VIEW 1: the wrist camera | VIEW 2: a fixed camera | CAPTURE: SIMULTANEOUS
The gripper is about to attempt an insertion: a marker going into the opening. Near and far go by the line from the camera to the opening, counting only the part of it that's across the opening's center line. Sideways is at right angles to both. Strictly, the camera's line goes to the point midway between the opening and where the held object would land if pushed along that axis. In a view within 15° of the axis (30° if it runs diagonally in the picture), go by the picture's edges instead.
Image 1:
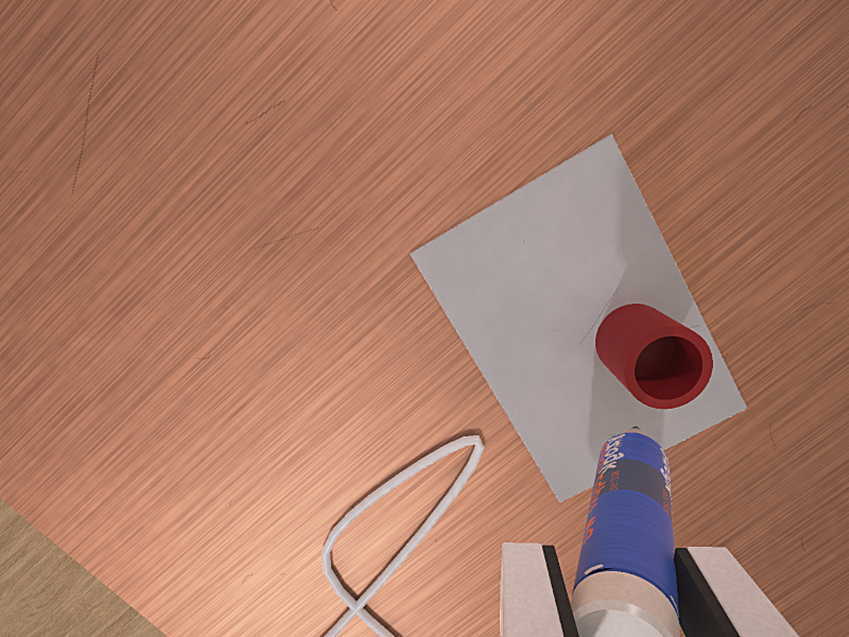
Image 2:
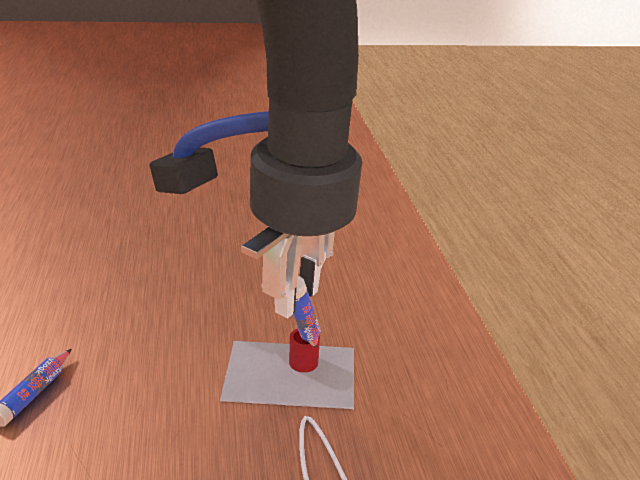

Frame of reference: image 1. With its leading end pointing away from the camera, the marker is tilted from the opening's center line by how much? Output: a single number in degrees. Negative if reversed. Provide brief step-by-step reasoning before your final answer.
Leading end at [635, 428]
50 mm back along its center line: [630, 509]
If it were straight, that would be at [714, 524]
The difference has a component of 53.8 px towards the camera
At about 3.76 px/mm, that's 53.8 / 3.76 = 14.3 mm
Its back end leans asin(14.3 / 50) = 17° that way, so its leading end points away from the camera
So: 17
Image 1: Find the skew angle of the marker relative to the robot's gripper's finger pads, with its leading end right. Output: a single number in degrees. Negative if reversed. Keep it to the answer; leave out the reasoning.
20
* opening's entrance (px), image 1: [668, 368]
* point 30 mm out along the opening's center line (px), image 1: [716, 406]
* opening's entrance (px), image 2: [304, 336]
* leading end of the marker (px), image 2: [315, 346]
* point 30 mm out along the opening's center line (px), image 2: [305, 311]
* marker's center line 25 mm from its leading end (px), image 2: [310, 331]
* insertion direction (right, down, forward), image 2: [-0.05, 0.85, 0.52]
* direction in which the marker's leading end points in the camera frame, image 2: [0.18, 0.64, 0.75]
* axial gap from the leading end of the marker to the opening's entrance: 4.6 mm
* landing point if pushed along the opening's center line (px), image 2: [315, 350]
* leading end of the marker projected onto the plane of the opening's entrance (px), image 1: [630, 422]
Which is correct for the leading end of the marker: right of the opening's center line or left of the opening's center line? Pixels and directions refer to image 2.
right
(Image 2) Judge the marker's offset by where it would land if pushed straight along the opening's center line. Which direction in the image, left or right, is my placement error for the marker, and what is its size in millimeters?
Right, 10.5 mm
